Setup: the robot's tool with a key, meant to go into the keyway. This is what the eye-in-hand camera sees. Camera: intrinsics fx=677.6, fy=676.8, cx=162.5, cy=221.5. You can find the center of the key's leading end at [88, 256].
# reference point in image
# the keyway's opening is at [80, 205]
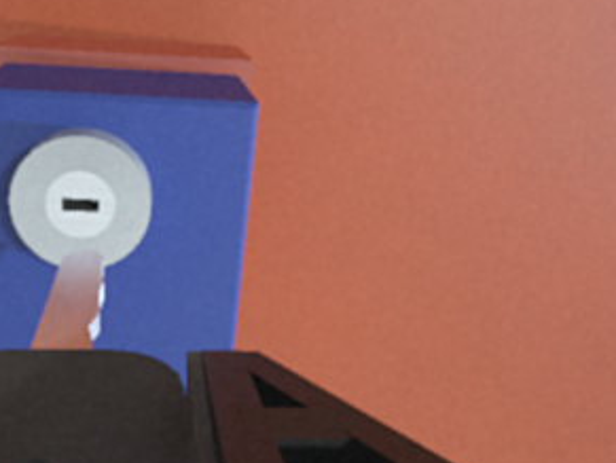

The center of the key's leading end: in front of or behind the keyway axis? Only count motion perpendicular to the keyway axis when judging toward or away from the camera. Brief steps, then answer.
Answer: Tip at [88, 256], keyway at [80, 205]
Gap along the axis ≈ 25.3 mm
Pushed straight in, it lands at [102, 201]
Its miss has a component of 9.9 px toward the viewer
Scale that way ≈ 5.28 px/mm
Offset = 9.9 / 5.28 = 1.9 mm
Answer: In front
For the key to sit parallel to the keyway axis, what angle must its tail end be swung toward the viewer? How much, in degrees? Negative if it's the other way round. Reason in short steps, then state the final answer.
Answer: If it were straight, the key would be seen about 24° from end-on
It's seen about 22° from end-on
Its tail end leans 24 - 22 = 2° toward the viewer, so its tip points away from the viewer
Answer: -2
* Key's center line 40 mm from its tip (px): [47, 420]
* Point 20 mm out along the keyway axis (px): [65, 247]
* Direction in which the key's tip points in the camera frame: [-0.01, -0.31, 0.95]
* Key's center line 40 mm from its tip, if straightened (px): [42, 433]
